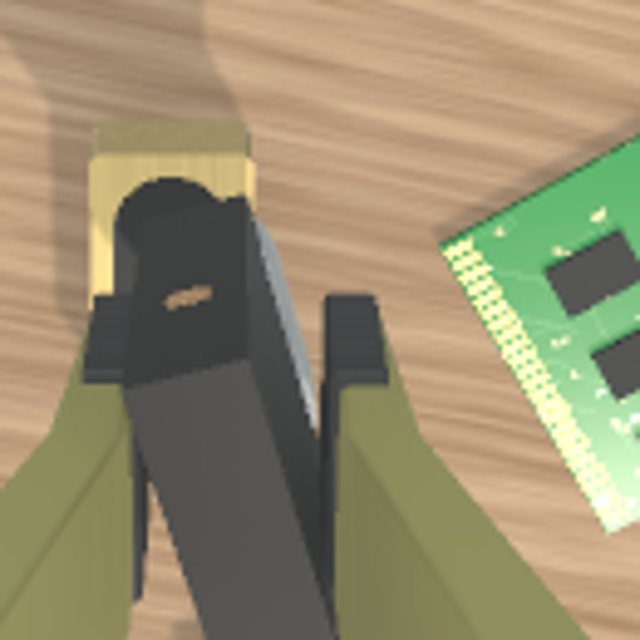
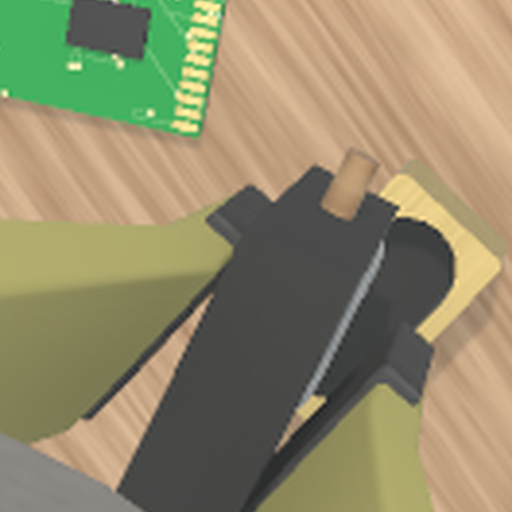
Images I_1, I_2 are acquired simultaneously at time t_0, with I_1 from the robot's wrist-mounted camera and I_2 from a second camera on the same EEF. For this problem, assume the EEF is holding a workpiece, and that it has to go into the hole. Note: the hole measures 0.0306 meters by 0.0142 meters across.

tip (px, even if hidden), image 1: [237, 318]
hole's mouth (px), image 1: [171, 294]
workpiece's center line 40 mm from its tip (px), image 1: [236, 485]
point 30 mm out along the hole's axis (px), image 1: [168, 399]
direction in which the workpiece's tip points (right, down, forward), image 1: [0.02, -0.43, 0.90]
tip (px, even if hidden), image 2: [306, 292]
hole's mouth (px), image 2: [366, 308]
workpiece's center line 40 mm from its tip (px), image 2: [244, 380]
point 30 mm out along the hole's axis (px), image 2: [327, 370]
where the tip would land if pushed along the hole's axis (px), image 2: [320, 275]
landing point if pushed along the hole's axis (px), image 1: [235, 287]
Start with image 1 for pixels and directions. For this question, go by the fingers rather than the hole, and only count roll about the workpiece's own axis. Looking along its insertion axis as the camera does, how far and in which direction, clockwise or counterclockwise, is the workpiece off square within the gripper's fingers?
It's 16° counterclockwise off square in the fingers.
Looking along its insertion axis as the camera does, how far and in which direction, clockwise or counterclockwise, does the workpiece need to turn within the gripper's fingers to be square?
It needs to turn 16° clockwise in the fingers.
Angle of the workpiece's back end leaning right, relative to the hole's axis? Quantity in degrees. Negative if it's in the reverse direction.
-1
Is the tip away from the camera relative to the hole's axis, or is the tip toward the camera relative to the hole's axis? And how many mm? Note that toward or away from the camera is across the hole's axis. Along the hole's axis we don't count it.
toward, 0.8 mm
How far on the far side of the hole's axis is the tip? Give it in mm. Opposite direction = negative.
-0.8
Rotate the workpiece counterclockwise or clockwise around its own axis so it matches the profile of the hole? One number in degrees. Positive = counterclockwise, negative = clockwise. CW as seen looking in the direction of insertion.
-16
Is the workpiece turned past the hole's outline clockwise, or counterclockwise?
counterclockwise
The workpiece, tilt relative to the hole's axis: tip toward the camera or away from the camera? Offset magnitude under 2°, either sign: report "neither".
neither
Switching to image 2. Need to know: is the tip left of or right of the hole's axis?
left
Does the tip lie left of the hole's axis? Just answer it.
yes
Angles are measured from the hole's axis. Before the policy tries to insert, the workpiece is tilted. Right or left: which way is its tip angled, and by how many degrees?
Left, 2 degrees
